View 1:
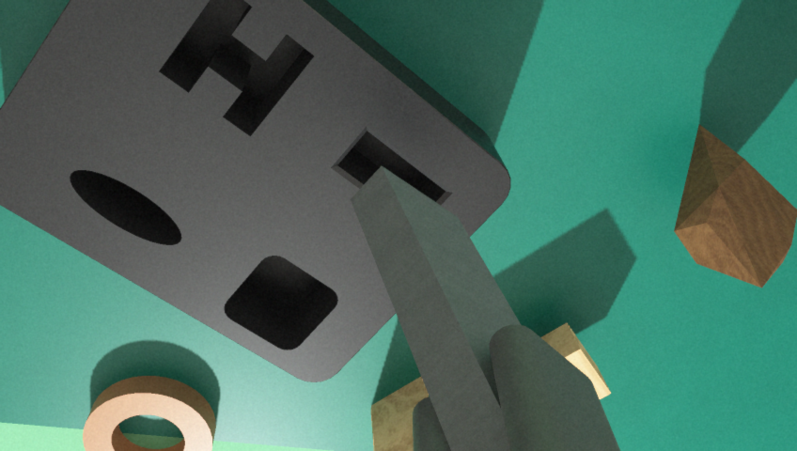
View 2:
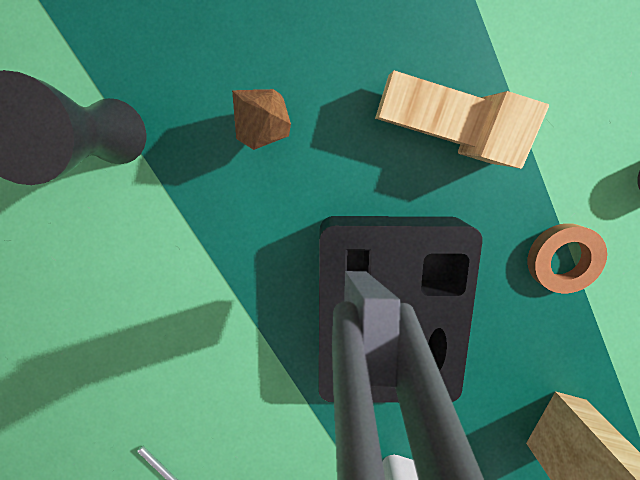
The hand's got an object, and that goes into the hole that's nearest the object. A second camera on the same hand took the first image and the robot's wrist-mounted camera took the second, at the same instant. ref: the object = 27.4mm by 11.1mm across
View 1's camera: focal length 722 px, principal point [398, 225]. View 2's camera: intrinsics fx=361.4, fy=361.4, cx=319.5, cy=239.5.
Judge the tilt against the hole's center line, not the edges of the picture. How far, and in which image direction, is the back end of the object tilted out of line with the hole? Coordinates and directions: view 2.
4° to the right
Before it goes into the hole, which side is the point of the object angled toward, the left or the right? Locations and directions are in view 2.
It's angled toward the left.
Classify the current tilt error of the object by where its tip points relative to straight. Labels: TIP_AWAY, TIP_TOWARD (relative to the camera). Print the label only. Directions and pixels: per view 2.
TIP_AWAY
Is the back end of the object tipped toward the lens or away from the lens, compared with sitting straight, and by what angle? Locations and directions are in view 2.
Toward the lens, 14°
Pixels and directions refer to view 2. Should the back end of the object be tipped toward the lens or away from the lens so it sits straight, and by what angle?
Away from the lens, 14°
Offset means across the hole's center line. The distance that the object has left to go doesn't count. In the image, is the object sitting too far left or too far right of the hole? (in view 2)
Left
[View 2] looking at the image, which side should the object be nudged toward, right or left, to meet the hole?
right
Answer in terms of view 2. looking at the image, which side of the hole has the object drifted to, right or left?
left
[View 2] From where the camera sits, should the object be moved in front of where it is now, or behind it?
in front
